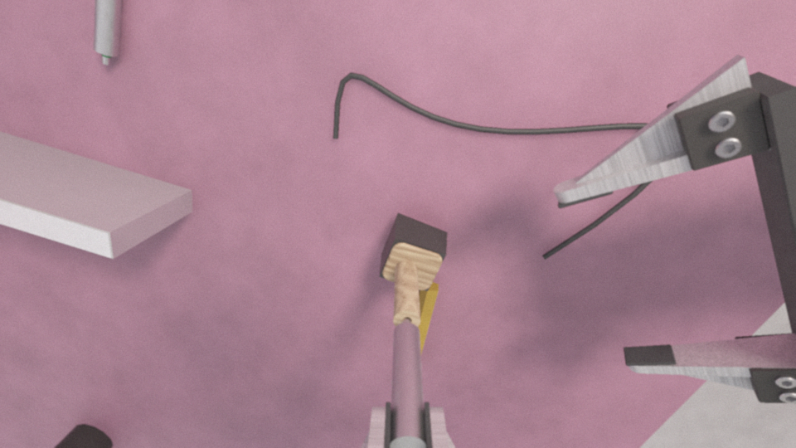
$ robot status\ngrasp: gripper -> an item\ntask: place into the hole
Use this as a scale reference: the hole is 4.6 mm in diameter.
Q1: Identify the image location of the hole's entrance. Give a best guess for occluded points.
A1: (406, 320)

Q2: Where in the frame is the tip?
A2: (406, 321)

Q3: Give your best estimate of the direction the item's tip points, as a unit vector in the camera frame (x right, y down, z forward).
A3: [0.01, -0.48, 0.88]

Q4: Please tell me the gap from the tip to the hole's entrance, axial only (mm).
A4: 4.0 mm

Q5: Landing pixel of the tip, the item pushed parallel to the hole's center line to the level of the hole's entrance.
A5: (406, 314)

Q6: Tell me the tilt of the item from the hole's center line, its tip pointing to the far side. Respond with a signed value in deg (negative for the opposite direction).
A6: 0

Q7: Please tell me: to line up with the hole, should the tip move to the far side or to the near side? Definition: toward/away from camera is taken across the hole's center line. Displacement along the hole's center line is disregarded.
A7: Far side

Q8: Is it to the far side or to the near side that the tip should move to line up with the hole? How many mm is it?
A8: Far side, 3.7 mm

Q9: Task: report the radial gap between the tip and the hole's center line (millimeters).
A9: 3.7 mm
